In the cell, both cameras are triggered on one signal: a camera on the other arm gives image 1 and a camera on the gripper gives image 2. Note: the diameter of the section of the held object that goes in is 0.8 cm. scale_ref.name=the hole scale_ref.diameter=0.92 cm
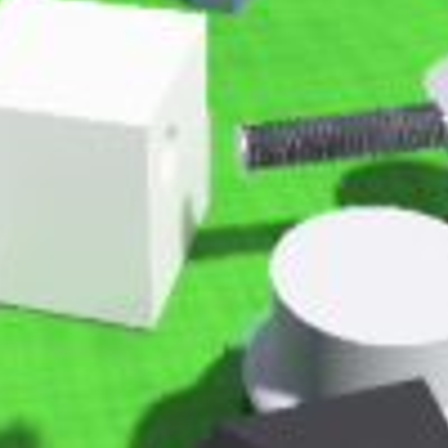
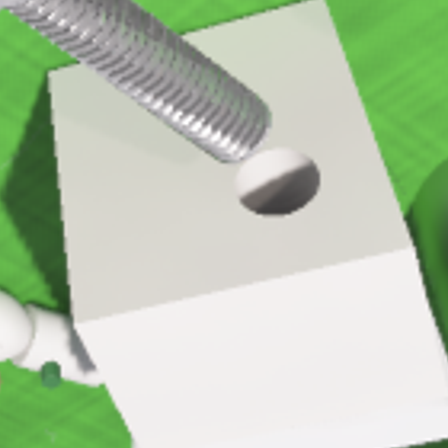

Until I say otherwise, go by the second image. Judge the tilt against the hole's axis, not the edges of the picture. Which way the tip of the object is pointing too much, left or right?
It points too much to the right.
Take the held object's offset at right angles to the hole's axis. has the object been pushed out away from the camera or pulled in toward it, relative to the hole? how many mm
pulled in toward the camera, 1.5 mm
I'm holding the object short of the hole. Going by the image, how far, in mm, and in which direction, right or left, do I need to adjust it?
1.8 mm, right
